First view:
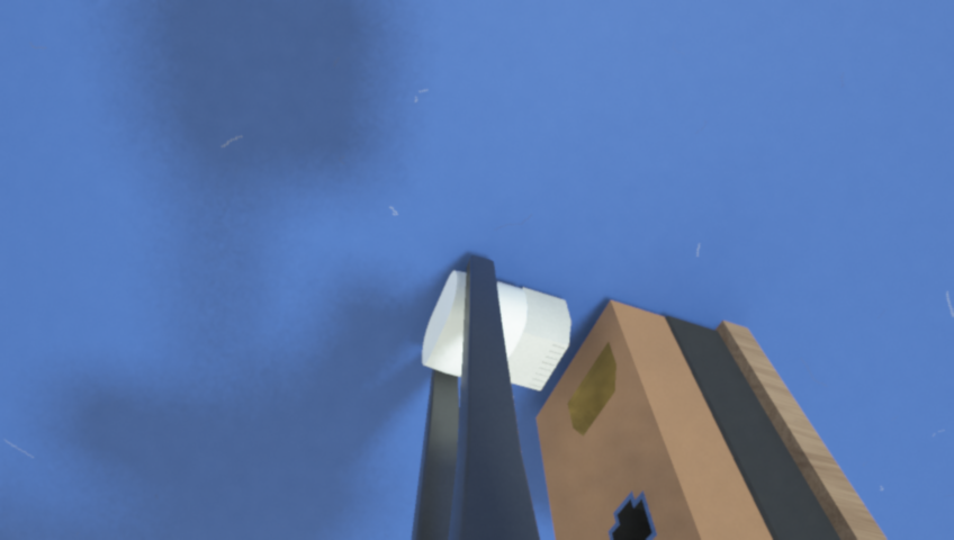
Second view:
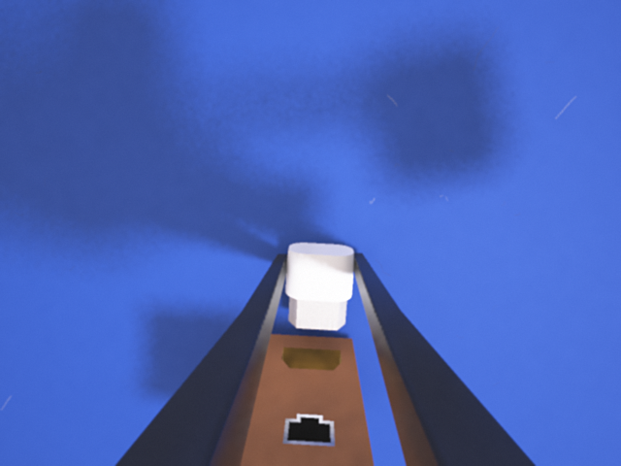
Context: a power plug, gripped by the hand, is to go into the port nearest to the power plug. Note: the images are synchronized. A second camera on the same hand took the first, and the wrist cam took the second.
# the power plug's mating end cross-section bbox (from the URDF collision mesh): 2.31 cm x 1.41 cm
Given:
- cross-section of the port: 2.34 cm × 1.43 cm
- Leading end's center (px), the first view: [550, 350]
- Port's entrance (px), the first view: [592, 393]
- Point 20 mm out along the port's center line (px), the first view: [520, 373]
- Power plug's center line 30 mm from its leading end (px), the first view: [442, 319]
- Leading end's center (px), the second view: [316, 321]
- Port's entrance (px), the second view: [311, 358]
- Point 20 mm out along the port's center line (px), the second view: [314, 311]
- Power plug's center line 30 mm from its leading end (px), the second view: [321, 251]
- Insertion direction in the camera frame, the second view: [-0.05, 0.97, 0.24]
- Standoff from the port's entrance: 0.0107 m
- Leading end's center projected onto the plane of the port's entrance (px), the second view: [315, 344]
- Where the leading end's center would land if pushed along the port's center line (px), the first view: [587, 360]
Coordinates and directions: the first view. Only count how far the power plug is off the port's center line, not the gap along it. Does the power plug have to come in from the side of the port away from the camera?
Yes
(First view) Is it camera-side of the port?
No.
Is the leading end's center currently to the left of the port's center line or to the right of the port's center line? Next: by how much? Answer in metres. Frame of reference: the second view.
Right, 0.0012 m
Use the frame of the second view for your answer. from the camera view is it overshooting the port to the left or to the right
to the right
